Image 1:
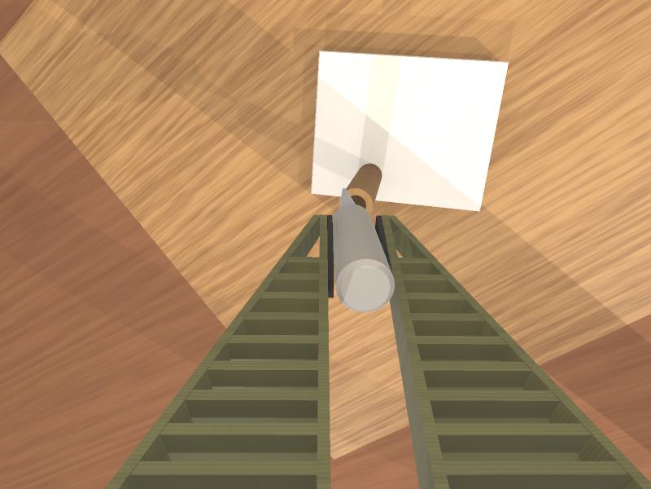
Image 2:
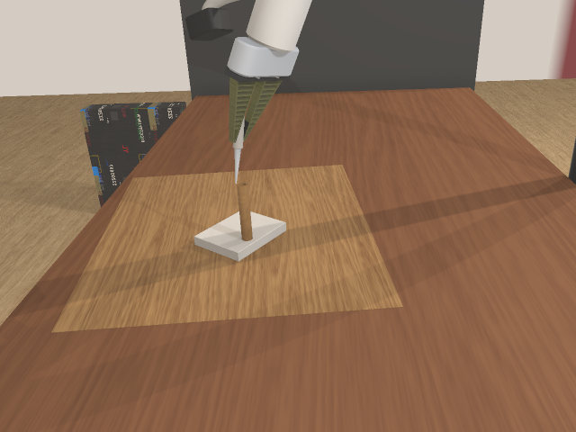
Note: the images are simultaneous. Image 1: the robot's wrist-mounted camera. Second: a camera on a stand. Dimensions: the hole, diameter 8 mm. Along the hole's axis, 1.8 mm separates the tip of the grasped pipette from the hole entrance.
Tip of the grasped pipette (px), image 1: (344, 190)
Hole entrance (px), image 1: (355, 205)
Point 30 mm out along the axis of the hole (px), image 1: (345, 227)
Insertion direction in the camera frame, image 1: [0.17, -0.31, 0.94]
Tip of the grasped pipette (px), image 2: (235, 183)
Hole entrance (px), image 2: (242, 184)
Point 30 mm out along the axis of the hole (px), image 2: (240, 159)
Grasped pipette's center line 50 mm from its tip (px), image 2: (238, 139)
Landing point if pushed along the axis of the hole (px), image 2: (236, 184)
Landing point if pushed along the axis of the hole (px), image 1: (344, 189)
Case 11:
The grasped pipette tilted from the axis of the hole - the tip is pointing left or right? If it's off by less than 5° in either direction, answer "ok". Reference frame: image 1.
Left
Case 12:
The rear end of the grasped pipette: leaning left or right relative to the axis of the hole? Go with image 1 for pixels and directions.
Right
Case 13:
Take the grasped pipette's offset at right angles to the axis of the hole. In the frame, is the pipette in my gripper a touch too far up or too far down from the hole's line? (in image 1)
up
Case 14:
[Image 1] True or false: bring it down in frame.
True
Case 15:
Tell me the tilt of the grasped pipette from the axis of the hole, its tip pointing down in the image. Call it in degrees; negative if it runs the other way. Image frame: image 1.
-2
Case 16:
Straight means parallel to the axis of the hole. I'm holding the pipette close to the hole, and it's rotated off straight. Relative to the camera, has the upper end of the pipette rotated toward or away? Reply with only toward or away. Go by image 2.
away
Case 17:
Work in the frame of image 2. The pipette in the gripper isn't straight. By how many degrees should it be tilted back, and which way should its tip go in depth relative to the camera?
7°, tip away from the camera
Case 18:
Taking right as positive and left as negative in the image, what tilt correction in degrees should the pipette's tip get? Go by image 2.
8°
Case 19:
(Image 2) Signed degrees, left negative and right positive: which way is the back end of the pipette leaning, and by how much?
+8°
